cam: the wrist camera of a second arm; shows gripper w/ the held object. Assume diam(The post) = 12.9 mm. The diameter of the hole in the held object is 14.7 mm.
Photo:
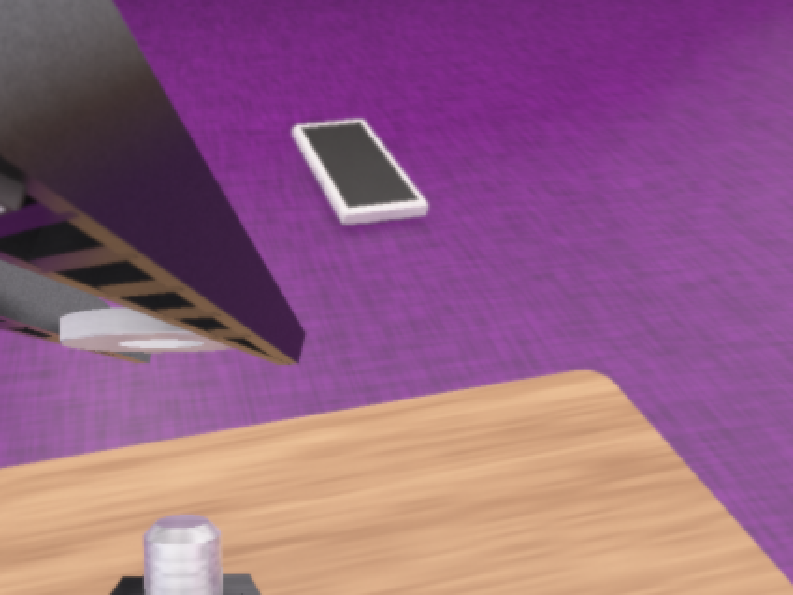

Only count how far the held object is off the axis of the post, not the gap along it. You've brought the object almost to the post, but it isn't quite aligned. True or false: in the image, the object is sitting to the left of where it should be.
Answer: True
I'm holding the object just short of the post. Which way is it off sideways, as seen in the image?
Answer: Left.
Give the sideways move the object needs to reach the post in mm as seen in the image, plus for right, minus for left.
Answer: +2.8 mm
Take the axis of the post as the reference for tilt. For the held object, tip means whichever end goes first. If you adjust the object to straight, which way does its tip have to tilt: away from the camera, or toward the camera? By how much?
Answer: Away from the camera, 6 degrees
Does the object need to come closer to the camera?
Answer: Yes.
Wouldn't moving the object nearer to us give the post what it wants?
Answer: Yes
